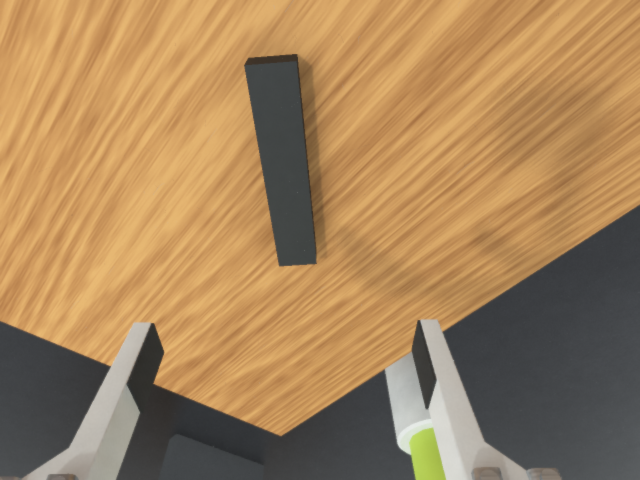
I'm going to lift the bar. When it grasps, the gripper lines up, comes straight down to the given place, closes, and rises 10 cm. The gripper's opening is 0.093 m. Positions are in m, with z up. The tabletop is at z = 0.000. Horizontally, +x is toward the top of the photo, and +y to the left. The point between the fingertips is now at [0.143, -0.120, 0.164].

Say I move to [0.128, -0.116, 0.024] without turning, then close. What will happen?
The fingers miss it, and close on air.

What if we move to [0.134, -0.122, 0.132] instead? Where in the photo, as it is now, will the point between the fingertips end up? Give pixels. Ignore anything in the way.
[296, 294]

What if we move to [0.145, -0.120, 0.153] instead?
[288, 311]
